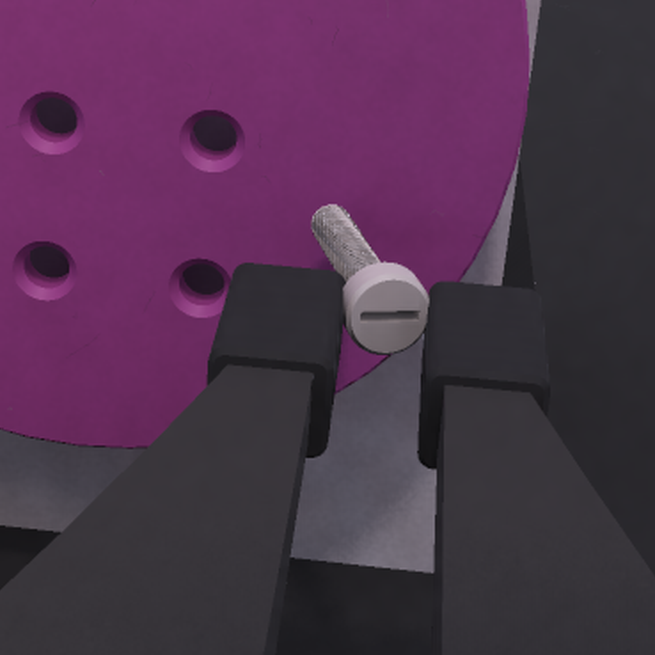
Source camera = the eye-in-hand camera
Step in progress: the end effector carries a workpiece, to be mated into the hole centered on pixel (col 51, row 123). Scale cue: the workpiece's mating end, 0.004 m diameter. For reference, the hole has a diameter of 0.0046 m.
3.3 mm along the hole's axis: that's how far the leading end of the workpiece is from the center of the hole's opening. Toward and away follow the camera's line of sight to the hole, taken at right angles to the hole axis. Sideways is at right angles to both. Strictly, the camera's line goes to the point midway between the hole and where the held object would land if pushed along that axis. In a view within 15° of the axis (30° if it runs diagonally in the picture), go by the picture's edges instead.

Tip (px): (330, 222)
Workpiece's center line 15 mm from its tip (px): (367, 281)
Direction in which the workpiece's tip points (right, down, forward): [-0.26, -0.32, 0.91]
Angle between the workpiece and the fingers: 17°
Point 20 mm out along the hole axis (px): (4, 195)
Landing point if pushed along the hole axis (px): (332, 210)

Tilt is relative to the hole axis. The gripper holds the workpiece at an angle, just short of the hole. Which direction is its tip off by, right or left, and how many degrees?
Left, 15 degrees

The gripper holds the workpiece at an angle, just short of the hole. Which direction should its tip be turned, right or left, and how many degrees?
Right, 15 degrees

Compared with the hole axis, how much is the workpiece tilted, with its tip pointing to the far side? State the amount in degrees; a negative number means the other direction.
+7

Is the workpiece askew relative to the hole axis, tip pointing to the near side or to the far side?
Far side

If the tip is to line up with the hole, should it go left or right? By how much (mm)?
28.6 mm left

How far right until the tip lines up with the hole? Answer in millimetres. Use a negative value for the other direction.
-28.6

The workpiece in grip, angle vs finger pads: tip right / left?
Left
